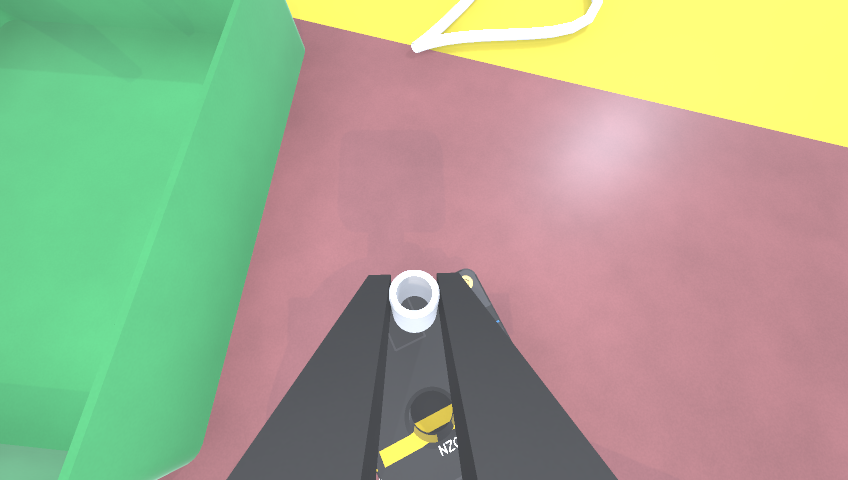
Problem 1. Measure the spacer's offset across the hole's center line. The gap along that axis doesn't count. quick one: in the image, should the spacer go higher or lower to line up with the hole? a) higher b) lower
b

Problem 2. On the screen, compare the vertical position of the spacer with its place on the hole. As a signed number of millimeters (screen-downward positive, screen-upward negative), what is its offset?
-33.7 mm

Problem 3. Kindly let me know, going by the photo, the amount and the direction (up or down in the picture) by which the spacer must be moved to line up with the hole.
Down, 33.7 mm

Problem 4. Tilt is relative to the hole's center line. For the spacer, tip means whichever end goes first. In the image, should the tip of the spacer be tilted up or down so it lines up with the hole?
up

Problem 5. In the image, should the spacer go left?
No

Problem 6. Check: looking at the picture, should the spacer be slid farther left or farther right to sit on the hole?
Farther right

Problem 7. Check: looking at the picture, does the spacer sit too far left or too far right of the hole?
Too far left
